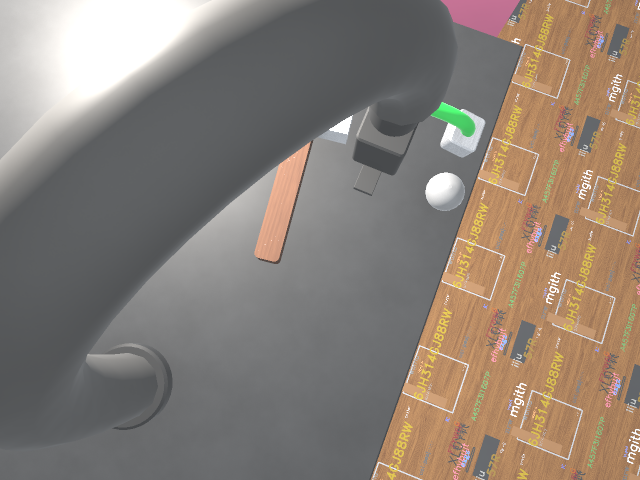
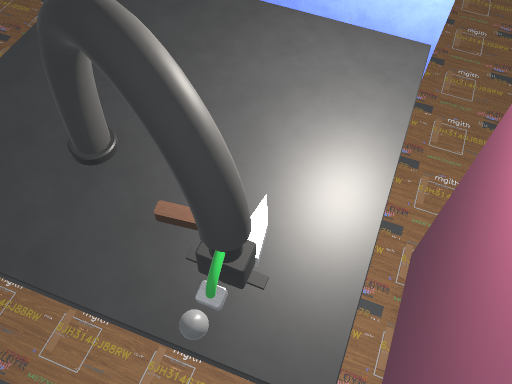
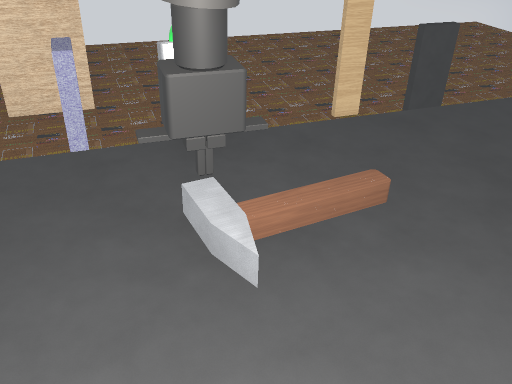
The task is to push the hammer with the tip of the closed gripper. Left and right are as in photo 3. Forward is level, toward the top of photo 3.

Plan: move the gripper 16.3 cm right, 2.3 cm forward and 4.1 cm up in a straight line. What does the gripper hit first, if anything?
Nothing
